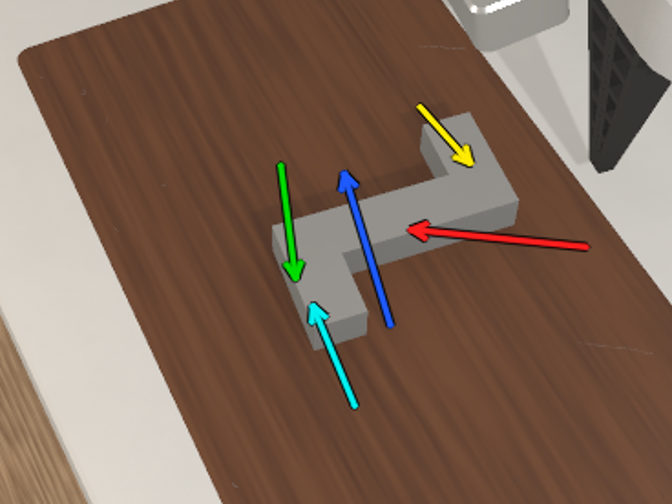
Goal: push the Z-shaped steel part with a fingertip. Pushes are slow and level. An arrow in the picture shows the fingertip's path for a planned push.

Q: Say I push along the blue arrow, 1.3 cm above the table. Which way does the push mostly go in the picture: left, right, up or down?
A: up

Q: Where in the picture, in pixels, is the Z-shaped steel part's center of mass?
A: (395, 225)

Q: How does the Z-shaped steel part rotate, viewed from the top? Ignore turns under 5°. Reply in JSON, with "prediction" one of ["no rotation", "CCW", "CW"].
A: {"prediction": "CW"}
